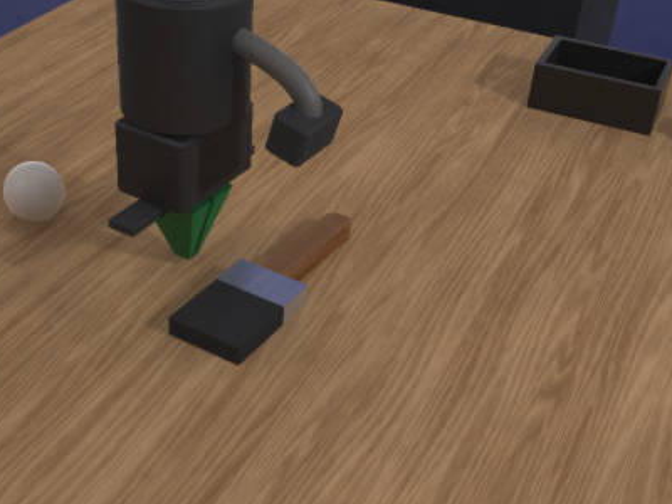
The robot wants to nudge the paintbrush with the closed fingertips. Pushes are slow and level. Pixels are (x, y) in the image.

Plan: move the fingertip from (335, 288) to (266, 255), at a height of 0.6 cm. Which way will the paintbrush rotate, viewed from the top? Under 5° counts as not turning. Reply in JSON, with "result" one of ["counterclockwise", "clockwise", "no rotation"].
{"result": "counterclockwise"}
